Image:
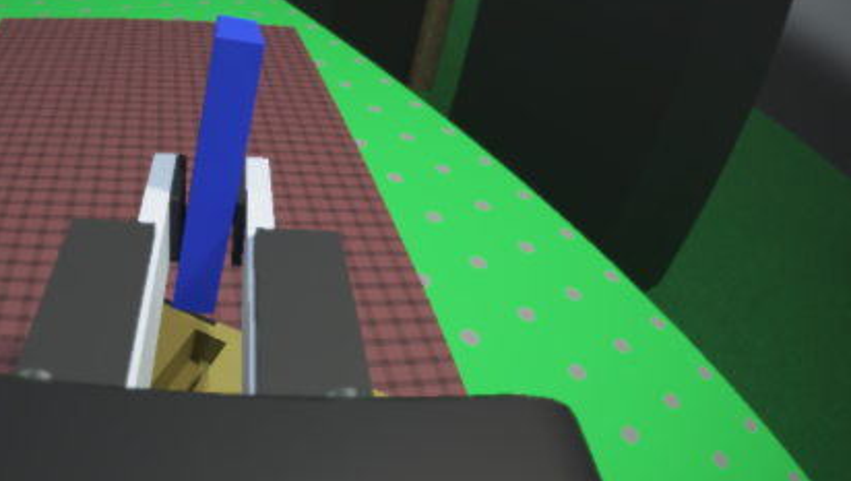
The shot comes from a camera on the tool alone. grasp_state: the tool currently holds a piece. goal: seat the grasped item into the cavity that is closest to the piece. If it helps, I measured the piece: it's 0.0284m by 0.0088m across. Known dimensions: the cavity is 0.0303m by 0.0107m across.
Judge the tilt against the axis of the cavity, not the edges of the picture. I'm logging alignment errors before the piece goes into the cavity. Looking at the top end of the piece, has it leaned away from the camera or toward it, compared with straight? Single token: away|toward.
away
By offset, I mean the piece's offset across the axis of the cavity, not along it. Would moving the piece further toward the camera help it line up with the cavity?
No
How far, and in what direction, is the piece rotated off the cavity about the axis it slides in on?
25 degrees counterclockwise
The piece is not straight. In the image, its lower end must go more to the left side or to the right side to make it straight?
right
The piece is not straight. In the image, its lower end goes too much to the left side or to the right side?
left
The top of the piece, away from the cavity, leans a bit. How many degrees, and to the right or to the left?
4° to the right
